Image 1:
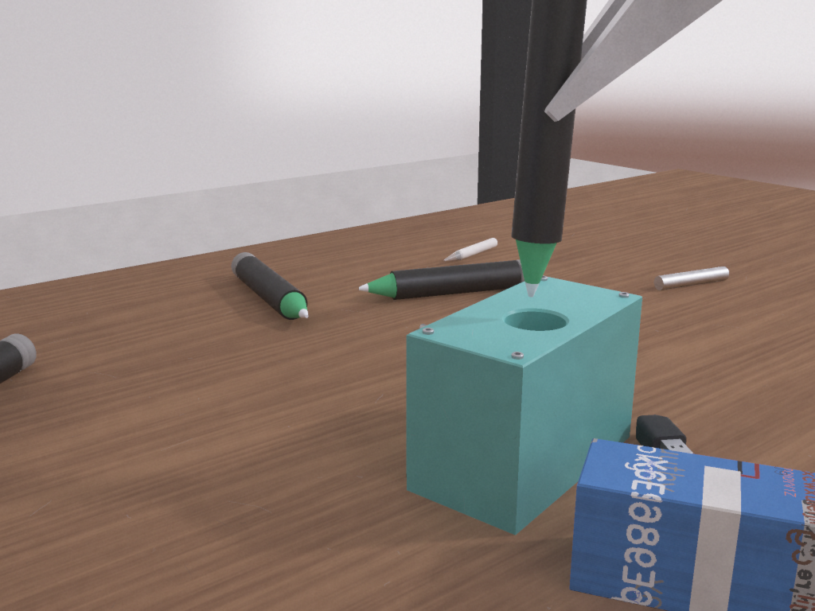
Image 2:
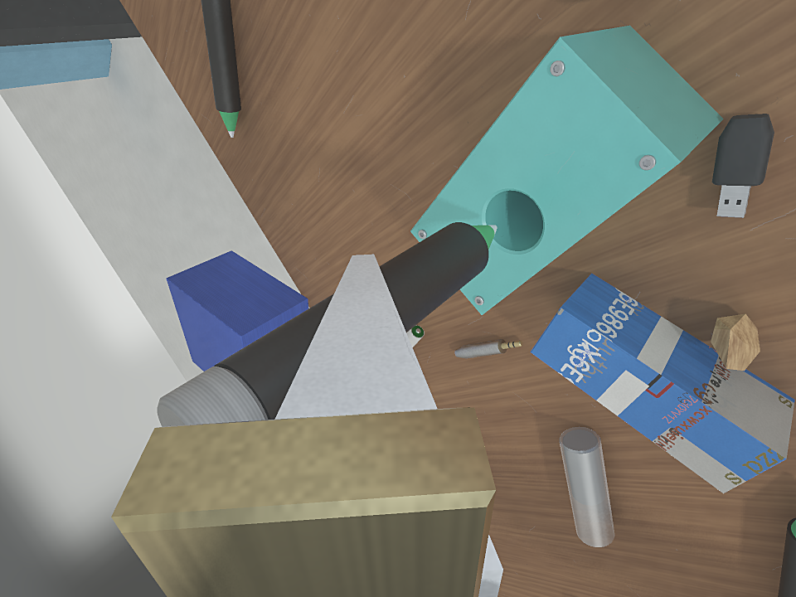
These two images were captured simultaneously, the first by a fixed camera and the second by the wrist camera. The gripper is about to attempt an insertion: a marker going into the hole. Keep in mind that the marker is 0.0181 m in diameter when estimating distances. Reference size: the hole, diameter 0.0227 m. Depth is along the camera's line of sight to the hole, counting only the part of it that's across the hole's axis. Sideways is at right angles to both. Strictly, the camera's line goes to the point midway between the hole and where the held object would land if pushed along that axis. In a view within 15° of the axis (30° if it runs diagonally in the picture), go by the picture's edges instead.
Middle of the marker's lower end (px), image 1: (530, 296)
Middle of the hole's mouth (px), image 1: (535, 319)
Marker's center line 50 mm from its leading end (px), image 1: (544, 160)
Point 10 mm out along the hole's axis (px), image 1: (536, 293)
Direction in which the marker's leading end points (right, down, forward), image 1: [-0.05, 0.96, 0.29]
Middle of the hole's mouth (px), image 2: (511, 222)
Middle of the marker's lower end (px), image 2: (494, 227)
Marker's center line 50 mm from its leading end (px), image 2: (410, 286)
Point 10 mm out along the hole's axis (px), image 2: (497, 232)
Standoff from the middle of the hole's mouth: 8.6 mm
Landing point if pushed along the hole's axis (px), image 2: (506, 219)
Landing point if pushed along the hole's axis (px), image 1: (529, 318)
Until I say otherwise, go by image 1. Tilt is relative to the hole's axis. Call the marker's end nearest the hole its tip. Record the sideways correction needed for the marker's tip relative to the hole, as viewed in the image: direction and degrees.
Right, 3°
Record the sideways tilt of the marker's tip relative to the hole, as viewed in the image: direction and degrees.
Left, 3°
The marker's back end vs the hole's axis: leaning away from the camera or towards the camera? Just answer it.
Away
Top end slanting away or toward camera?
away
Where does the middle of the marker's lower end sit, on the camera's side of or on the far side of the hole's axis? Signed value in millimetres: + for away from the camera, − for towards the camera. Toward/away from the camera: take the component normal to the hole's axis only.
0.4
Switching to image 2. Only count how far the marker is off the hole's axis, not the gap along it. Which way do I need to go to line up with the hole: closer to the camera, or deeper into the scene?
Closer to the camera.
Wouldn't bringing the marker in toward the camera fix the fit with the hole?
Yes
